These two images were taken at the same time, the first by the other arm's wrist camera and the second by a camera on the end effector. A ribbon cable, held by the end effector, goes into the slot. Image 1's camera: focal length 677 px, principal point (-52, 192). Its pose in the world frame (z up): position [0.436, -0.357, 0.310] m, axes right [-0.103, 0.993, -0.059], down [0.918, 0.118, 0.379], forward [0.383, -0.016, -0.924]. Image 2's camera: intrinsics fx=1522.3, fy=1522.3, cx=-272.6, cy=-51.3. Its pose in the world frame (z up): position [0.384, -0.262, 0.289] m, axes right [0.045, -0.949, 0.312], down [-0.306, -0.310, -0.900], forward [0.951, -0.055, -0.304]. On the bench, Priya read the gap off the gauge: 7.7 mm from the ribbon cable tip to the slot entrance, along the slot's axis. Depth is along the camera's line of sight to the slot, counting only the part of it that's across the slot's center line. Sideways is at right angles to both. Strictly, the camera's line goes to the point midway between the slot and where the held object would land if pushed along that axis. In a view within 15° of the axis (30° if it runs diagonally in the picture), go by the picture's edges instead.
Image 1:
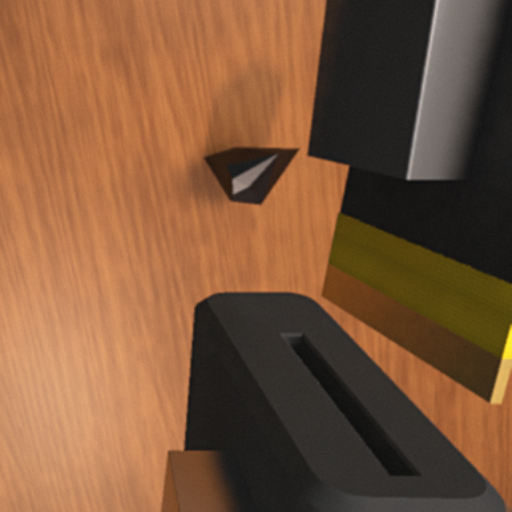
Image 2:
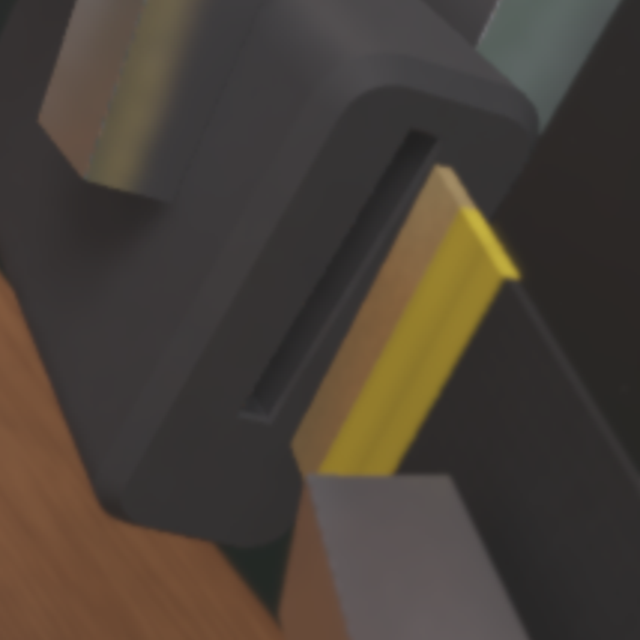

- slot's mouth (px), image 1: (339, 392)
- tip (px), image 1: (395, 340)
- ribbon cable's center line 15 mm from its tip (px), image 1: (430, 193)
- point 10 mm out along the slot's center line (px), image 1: (351, 308)
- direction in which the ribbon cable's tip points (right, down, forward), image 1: [-0.06, 0.97, 0.23]
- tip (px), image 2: (366, 314)
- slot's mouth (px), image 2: (337, 282)
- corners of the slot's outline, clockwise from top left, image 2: (412, 132), (440, 140), (269, 420), (242, 413)
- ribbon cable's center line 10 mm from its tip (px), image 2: (422, 431)
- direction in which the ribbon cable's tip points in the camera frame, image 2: [0.05, -0.46, 0.89]
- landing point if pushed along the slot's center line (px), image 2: (314, 242)
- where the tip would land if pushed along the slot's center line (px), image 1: (384, 407)
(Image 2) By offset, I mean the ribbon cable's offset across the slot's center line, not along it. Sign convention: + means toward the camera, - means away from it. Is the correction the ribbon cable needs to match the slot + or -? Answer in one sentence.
The correction is -.
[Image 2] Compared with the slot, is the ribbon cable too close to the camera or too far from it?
Too close
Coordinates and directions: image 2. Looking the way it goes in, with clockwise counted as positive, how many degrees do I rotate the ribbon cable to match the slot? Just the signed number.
+8
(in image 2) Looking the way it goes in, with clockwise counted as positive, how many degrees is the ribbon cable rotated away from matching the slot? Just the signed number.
-8
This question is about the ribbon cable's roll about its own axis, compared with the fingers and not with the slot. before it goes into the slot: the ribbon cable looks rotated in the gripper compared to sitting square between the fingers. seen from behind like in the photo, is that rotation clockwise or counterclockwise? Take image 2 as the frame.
clockwise
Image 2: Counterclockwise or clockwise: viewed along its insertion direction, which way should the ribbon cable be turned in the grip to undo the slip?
It should be turned counterclockwise in the grip.
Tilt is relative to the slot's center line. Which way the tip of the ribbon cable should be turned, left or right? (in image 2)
It should be turned to the left.
